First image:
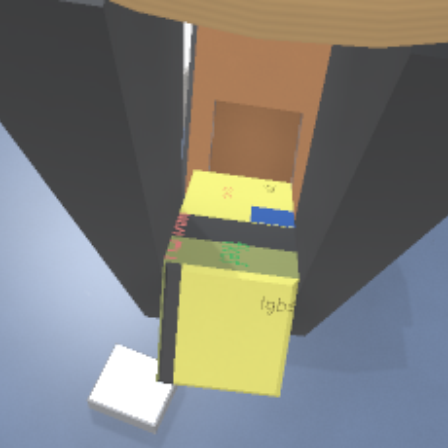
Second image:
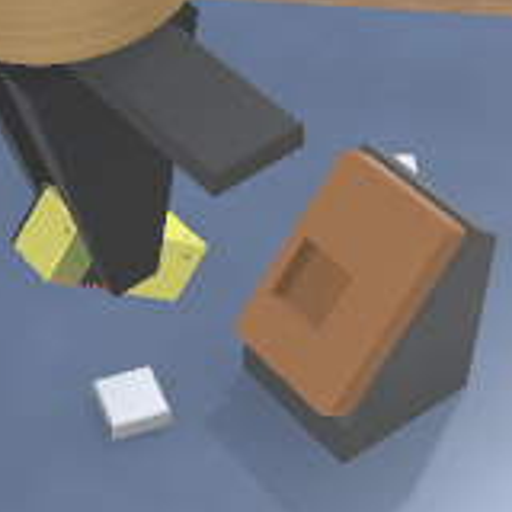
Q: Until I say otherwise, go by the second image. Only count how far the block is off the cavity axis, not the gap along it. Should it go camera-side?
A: Yes.
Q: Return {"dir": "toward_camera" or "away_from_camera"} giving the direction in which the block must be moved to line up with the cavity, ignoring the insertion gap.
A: {"dir": "toward_camera"}
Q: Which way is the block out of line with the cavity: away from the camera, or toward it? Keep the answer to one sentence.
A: It is out of line away from the camera.
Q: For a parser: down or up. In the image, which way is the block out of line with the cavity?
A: up
